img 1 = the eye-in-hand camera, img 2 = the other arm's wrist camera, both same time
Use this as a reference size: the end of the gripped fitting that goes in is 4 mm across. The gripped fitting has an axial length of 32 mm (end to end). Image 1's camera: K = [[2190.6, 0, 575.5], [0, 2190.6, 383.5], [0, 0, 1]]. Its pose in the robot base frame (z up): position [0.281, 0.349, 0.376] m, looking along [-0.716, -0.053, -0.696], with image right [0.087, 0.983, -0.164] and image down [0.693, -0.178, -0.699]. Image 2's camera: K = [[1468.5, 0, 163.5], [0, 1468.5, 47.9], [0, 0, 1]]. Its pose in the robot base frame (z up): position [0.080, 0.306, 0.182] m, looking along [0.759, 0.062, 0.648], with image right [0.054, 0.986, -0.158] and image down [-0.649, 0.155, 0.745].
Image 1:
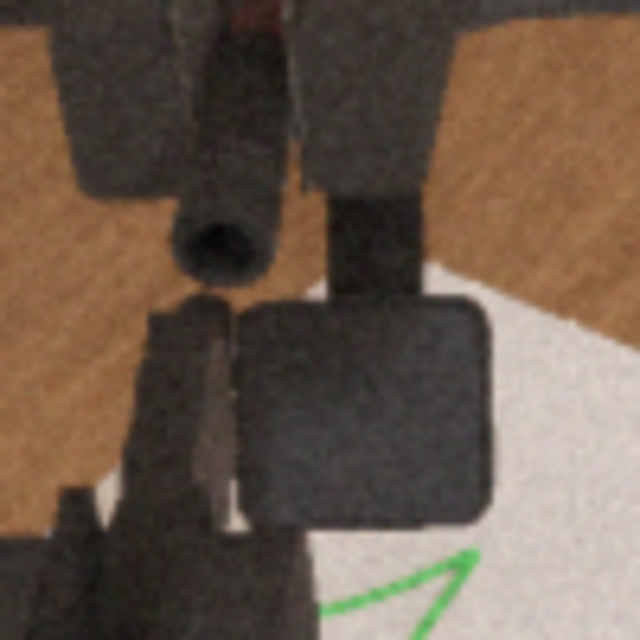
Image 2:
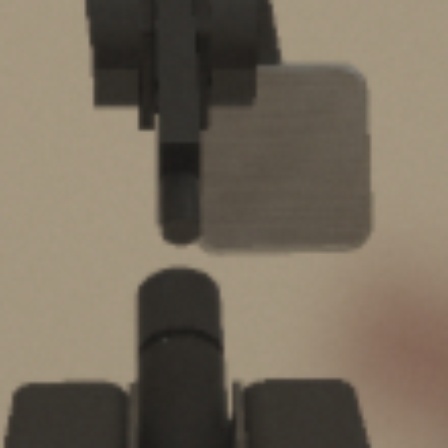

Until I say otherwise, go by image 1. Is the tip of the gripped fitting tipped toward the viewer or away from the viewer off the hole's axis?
toward

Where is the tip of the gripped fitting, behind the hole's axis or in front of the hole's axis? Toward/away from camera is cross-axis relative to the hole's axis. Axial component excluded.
in front

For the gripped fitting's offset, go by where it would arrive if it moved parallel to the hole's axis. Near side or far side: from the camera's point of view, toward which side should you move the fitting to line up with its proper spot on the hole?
Far side
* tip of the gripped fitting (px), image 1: (206, 313)
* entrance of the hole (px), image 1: (221, 251)
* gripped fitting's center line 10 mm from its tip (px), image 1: (188, 424)
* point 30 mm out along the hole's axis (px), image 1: (165, 563)
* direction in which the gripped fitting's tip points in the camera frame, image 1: [-0.01, -0.70, 0.72]
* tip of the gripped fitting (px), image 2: (181, 232)
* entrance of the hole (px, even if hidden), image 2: (178, 293)
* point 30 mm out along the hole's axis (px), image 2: (170, 80)
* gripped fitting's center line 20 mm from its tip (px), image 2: (175, 90)
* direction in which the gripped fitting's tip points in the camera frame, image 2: [0.02, 0.65, -0.76]
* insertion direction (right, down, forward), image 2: [0.02, 0.61, -0.80]
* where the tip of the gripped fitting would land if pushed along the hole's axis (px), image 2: (184, 318)
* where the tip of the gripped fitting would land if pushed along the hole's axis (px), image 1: (224, 213)

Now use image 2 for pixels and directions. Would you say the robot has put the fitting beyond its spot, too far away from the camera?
Yes

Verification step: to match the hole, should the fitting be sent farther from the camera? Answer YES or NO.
NO
